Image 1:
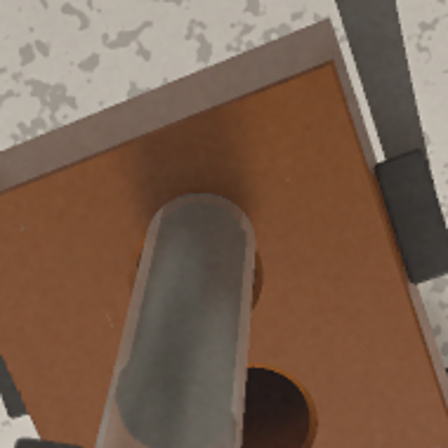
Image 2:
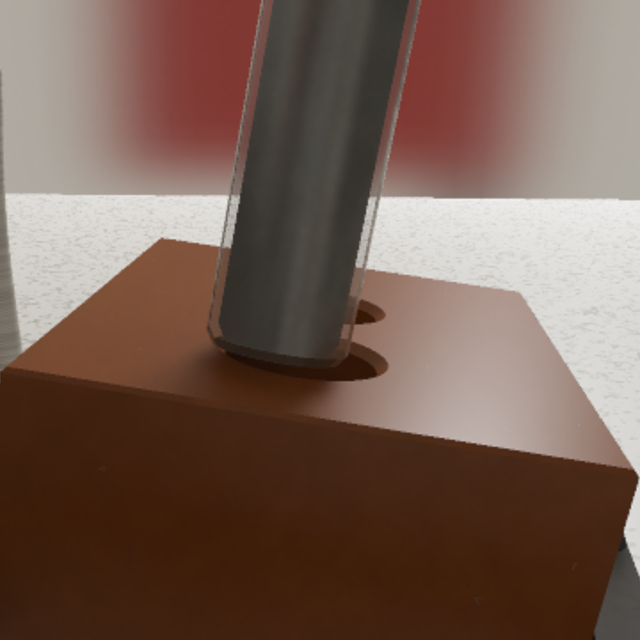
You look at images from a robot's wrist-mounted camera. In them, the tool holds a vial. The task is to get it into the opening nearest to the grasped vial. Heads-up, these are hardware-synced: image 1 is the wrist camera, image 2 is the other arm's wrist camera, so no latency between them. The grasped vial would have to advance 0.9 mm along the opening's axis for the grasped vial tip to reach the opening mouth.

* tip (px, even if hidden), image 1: (200, 241)
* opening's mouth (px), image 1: (194, 276)
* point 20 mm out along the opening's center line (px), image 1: (181, 332)
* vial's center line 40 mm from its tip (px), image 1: (175, 402)
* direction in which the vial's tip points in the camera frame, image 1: [0.15, -0.56, 0.82]
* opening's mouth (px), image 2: (302, 352)
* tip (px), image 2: (275, 351)
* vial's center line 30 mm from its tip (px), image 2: (337, 19)
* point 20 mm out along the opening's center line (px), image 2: (335, 145)
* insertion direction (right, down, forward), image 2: [-0.13, 0.93, 0.35]
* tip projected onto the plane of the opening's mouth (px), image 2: (273, 360)
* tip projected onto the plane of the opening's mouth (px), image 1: (201, 239)
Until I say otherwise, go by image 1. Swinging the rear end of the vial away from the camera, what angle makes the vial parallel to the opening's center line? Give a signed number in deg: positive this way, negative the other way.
-6
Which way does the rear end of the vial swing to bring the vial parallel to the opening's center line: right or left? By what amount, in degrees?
left, 2 deg
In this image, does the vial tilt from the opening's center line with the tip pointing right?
no
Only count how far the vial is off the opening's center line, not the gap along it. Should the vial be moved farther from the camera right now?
Yes
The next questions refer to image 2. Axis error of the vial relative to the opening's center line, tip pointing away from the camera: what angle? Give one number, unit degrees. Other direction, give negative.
-6
